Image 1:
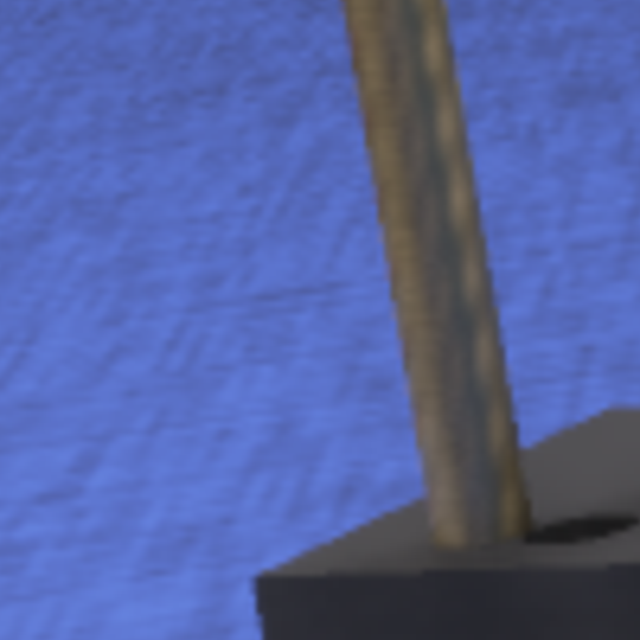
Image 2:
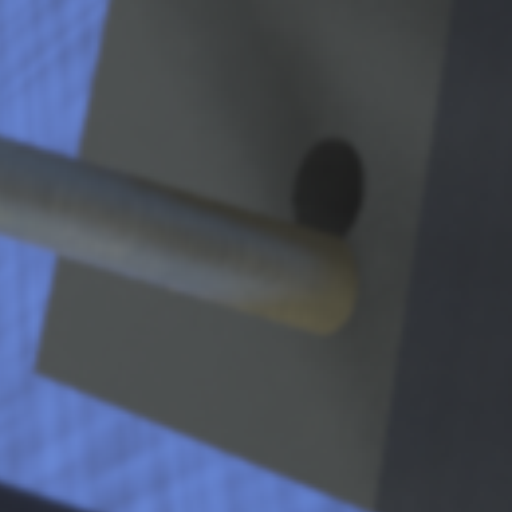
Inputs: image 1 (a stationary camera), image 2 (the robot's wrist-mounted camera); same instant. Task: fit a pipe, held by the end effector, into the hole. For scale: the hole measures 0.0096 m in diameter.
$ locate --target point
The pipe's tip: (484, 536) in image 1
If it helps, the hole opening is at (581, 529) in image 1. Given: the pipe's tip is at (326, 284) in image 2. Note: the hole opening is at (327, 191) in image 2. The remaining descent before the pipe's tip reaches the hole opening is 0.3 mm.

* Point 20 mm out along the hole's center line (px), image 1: (542, 290)
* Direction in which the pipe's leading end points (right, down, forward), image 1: [0.14, 0.98, 0.12]
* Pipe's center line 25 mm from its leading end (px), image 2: (45, 198)
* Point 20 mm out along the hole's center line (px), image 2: (113, 119)
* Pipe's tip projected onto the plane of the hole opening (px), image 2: (329, 285)
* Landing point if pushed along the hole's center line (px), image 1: (484, 539)
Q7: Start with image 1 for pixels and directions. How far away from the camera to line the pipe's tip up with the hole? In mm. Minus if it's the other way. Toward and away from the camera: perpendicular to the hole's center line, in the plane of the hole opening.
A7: -2.5
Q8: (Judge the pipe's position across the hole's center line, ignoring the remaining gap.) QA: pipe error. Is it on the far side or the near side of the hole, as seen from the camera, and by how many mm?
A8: Far side, 2.5 mm
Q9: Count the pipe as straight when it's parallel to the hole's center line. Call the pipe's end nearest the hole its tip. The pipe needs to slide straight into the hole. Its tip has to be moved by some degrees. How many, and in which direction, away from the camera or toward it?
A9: 2 degrees, away from the camera.
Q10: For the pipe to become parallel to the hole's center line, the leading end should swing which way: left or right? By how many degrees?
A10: 0°
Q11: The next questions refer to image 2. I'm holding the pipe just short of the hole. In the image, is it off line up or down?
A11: down
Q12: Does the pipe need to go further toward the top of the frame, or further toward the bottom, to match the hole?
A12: Further toward the top
